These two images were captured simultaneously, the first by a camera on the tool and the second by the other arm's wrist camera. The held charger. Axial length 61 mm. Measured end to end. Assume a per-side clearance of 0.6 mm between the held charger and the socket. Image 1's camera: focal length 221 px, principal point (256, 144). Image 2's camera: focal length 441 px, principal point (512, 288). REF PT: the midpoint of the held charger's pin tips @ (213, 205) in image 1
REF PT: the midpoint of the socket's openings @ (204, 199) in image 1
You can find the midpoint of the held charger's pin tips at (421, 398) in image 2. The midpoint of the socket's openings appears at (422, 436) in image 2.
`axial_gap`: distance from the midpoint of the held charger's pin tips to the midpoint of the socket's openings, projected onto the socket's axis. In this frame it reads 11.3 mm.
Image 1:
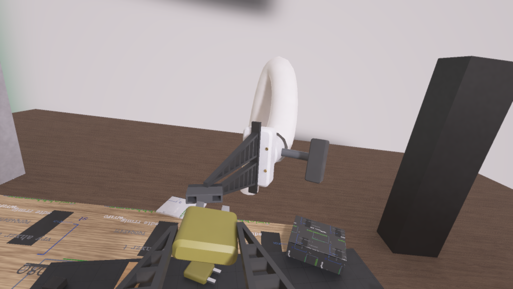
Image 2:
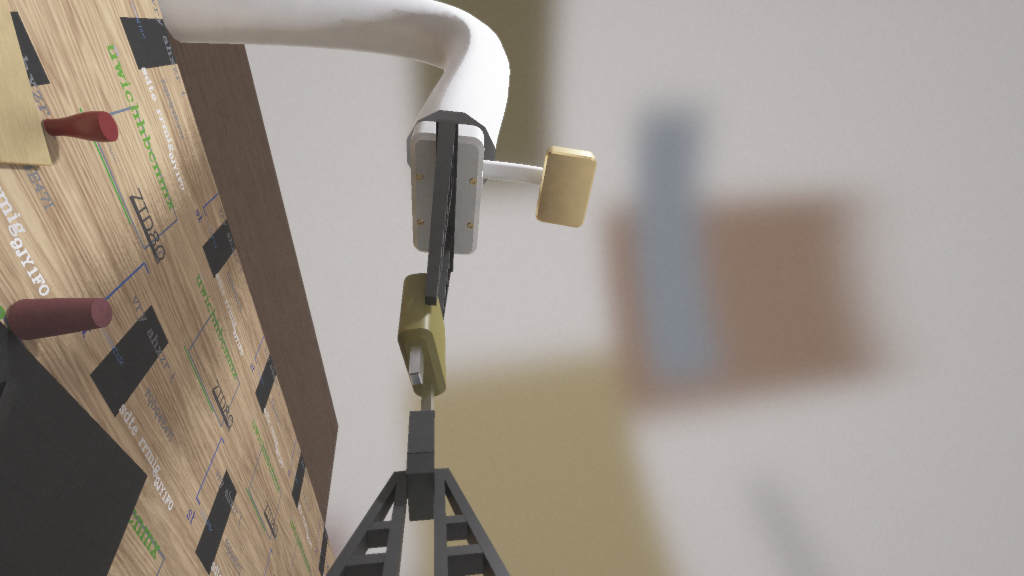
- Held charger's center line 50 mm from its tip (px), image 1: (206, 243)
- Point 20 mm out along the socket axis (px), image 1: (203, 210)
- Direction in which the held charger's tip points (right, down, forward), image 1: [-0.11, -0.23, 0.97]
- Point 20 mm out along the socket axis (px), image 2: (424, 393)
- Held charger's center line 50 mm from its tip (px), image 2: (424, 317)
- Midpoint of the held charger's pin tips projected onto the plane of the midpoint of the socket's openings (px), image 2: (420, 424)
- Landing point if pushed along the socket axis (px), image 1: (213, 199)
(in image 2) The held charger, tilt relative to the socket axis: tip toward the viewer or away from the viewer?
Toward
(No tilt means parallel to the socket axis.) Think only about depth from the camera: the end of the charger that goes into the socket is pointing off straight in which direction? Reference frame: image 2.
Toward the camera
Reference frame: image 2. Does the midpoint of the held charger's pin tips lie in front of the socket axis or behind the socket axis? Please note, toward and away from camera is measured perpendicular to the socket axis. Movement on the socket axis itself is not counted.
In front
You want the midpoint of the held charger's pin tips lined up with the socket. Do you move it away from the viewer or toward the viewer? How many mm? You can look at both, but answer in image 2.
Away, 8 mm
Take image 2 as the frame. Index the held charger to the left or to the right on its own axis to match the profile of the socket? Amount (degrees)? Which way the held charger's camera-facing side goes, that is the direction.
Right, 10.8°
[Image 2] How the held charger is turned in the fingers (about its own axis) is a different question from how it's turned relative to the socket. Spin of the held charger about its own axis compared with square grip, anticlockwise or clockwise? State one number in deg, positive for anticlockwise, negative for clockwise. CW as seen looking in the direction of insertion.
-10.8
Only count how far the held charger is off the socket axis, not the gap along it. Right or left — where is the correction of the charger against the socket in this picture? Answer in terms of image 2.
Right
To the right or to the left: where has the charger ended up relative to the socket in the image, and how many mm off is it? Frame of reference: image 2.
To the left, 1 mm
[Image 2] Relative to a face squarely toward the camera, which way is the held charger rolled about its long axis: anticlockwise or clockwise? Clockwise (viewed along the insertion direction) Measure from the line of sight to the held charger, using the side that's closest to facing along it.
Clockwise
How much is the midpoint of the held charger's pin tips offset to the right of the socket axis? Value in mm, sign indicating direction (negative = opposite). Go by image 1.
+8
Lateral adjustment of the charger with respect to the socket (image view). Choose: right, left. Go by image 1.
Left
